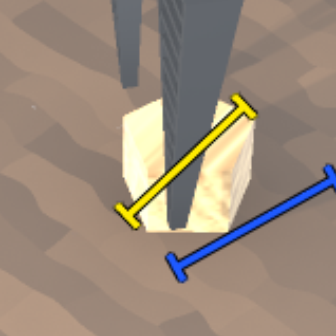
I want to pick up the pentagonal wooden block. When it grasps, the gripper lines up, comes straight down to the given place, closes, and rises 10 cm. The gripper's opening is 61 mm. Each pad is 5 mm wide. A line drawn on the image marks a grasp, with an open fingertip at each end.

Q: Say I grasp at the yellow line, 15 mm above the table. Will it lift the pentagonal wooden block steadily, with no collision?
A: Yes.
